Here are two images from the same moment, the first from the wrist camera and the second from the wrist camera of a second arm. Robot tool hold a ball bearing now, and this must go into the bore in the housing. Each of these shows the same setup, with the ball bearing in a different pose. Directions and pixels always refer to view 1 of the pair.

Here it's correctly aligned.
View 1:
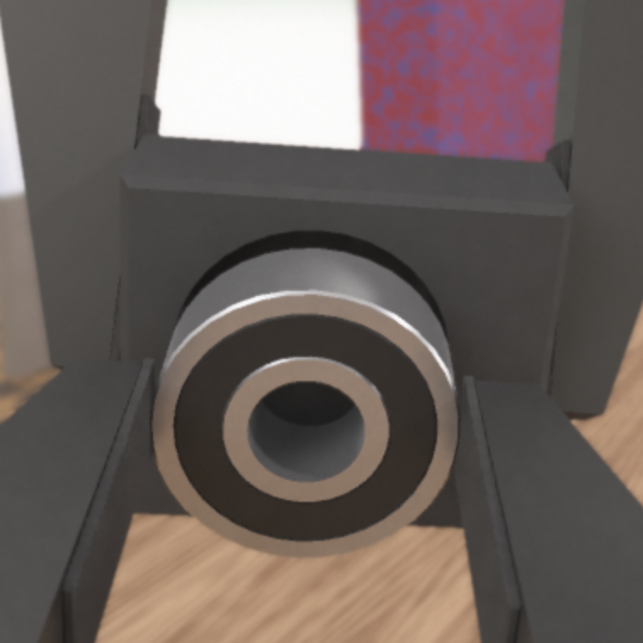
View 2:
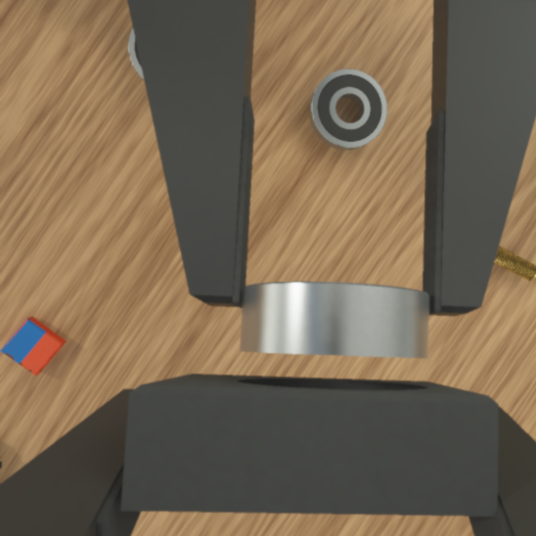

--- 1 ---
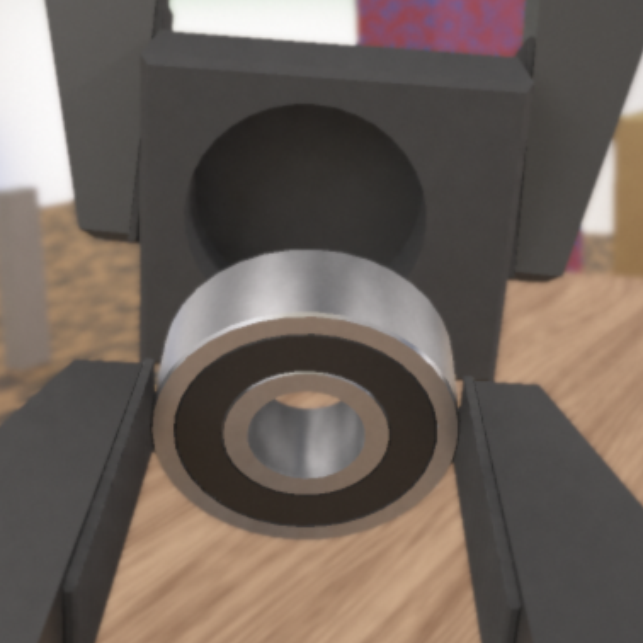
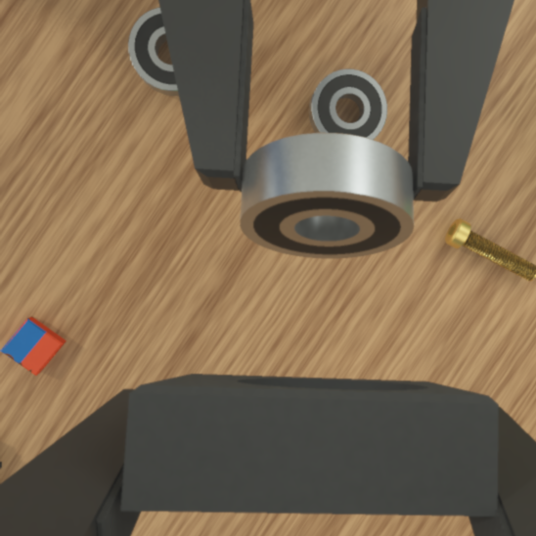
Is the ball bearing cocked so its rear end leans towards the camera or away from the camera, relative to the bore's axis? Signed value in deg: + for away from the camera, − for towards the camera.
12
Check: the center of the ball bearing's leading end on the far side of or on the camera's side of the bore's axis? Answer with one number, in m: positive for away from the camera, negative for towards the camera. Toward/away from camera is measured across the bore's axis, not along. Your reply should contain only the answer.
0.0064
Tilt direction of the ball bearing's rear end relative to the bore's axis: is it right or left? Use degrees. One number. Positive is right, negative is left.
1
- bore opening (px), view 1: (306, 220)
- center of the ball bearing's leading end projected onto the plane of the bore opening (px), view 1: (316, 266)

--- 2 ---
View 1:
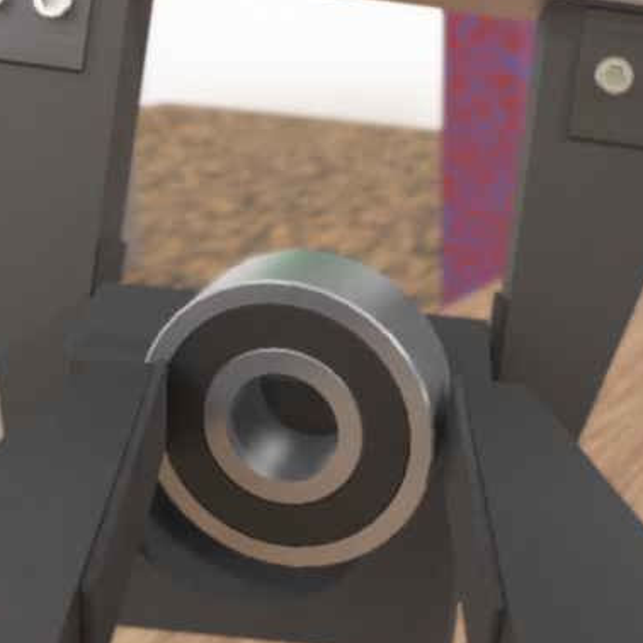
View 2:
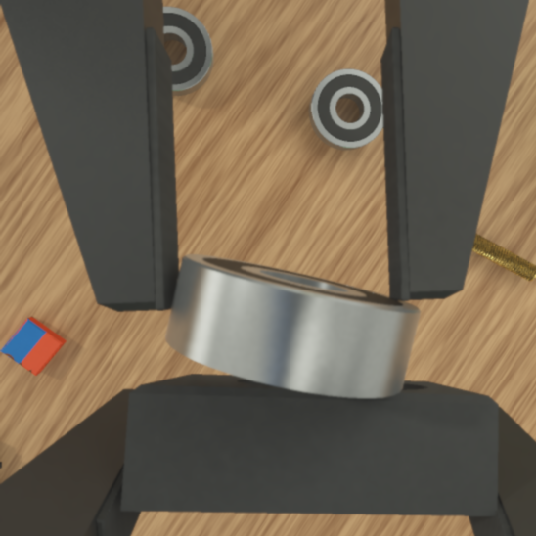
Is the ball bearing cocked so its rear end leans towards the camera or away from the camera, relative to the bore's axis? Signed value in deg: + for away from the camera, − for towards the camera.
-9
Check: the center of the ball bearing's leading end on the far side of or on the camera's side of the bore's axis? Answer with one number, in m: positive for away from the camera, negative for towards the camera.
-0.0227
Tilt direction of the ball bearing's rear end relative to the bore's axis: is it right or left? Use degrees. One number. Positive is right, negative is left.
-12
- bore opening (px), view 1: (244, 508)
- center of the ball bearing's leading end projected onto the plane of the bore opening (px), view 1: (315, 365)
